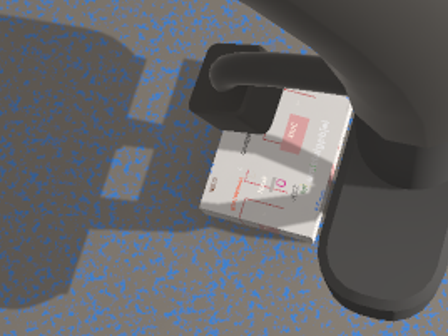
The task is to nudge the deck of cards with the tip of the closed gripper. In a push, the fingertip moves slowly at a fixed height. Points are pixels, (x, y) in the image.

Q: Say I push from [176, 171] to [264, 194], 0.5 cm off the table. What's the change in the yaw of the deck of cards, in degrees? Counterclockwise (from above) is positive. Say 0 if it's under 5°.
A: 32

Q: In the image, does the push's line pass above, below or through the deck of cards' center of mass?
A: Below it

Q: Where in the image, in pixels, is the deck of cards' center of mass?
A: [280, 150]

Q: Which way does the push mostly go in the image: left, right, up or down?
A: right
